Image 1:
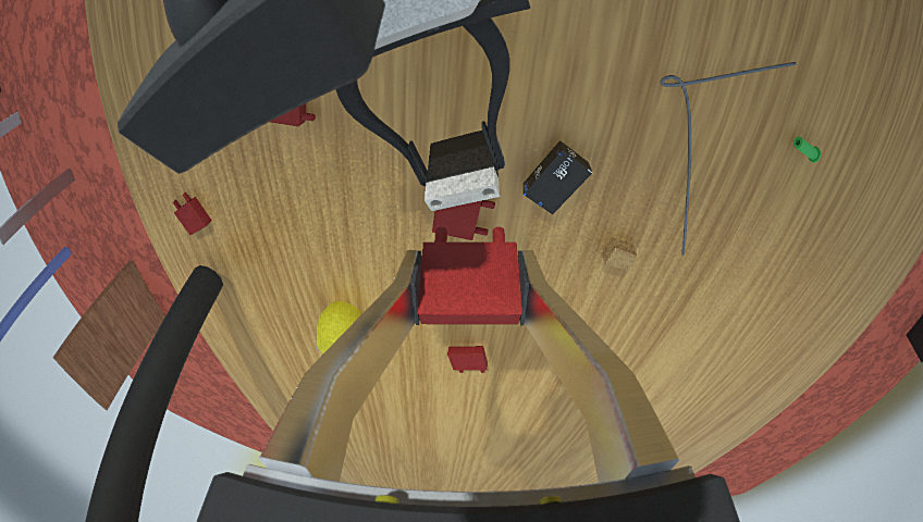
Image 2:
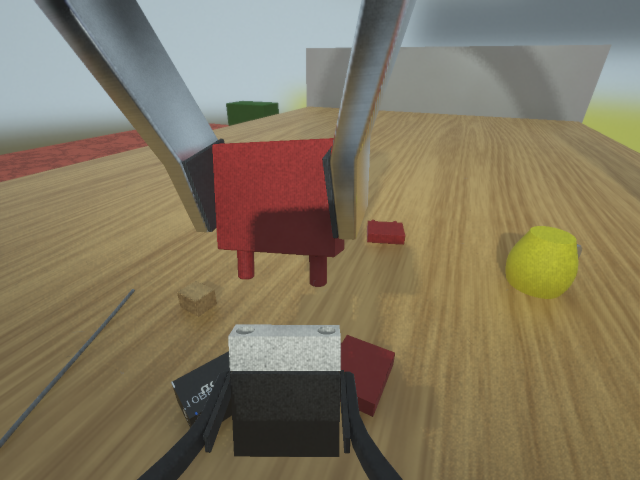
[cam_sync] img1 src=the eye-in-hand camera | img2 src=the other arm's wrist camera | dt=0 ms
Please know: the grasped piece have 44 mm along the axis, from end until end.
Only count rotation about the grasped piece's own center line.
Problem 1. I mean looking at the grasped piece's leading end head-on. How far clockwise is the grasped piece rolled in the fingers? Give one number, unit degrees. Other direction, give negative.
0
